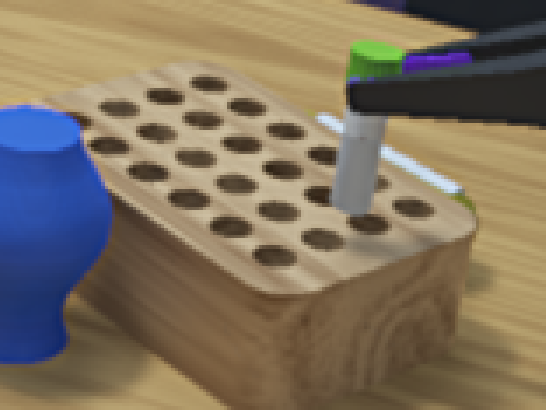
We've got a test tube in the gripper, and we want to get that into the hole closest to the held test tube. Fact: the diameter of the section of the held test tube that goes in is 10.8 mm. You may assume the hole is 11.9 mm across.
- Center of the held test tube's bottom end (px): (350, 207)
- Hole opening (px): (322, 239)
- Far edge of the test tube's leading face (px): (351, 199)
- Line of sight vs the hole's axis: 61°
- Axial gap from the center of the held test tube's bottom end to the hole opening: 10.0 mm
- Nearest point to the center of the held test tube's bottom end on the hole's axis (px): (328, 205)
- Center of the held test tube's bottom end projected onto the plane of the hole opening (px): (345, 241)
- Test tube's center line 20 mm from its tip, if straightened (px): (362, 137)
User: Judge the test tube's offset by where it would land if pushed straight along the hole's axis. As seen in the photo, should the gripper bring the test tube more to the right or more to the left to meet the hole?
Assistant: It should bring it more to the left.
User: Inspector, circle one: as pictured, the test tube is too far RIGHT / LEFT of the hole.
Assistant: Right
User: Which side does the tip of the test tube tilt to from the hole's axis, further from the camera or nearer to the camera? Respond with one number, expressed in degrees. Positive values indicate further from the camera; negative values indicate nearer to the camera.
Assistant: -5
